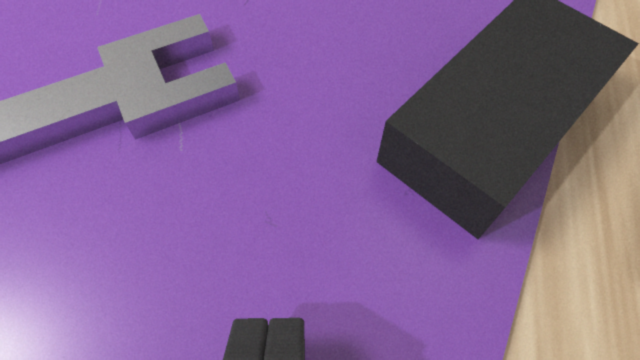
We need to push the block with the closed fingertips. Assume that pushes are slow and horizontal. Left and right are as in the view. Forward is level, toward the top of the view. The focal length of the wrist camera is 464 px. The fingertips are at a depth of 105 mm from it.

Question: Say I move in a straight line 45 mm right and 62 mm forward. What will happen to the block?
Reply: It slides, and turns clockwise by about 10° (seen from above).
